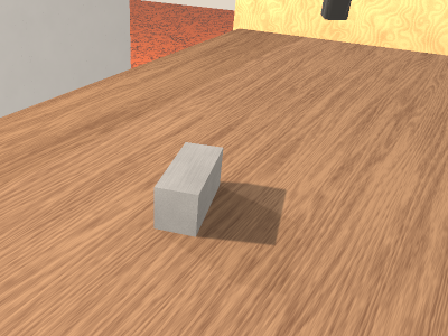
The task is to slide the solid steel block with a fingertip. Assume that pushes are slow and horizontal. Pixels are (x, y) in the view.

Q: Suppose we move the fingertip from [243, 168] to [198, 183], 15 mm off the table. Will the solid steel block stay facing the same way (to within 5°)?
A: No.
